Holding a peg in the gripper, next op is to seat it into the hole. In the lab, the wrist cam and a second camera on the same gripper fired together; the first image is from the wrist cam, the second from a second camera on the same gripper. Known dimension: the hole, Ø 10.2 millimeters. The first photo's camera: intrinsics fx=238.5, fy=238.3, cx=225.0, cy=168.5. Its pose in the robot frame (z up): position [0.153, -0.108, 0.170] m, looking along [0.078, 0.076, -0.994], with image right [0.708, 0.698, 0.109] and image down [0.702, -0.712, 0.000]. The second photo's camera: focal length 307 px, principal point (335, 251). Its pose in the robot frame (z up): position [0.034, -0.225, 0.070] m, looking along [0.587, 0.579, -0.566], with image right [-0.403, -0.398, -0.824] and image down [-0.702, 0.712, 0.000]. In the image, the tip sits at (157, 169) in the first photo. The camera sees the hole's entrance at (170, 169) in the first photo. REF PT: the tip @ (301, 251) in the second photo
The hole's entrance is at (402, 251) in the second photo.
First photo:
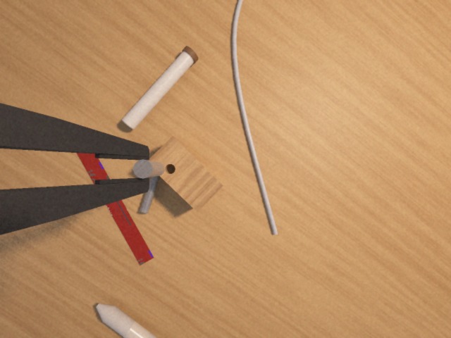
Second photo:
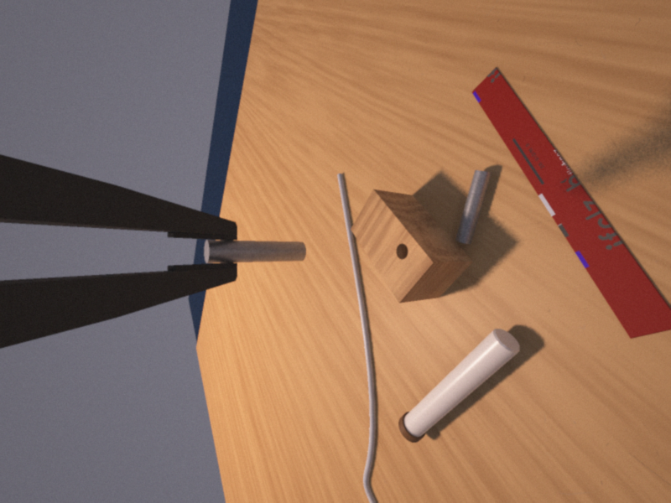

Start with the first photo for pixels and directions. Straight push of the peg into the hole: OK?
Yes. It's lined up and straight, so slide it straight in.
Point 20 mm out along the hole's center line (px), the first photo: (167, 169)
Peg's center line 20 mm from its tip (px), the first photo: (152, 169)
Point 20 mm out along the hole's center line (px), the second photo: (378, 251)
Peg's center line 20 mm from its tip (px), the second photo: (263, 251)
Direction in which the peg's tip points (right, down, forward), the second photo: [0.83, 0.00, 0.56]
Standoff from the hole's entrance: 72.3 mm
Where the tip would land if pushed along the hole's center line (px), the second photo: (402, 251)
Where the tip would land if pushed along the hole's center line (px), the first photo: (170, 169)
